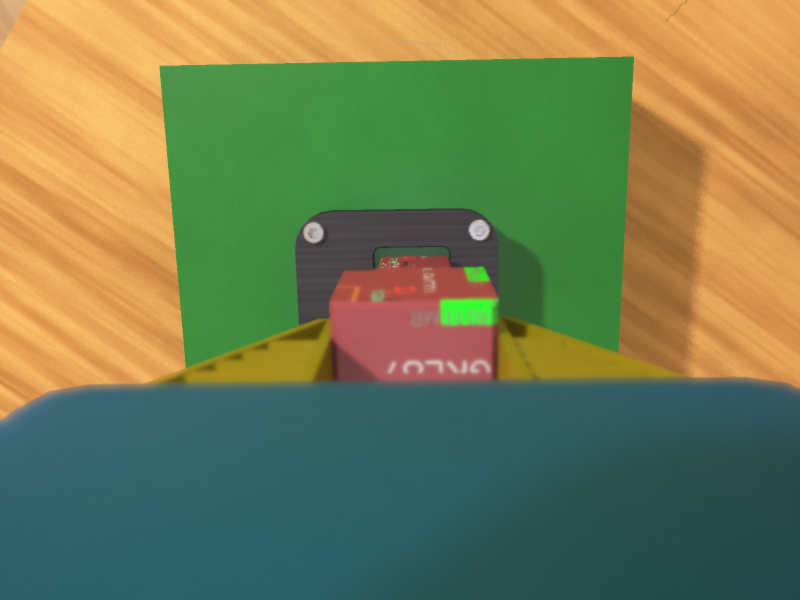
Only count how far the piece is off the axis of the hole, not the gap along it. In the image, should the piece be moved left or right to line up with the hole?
Left
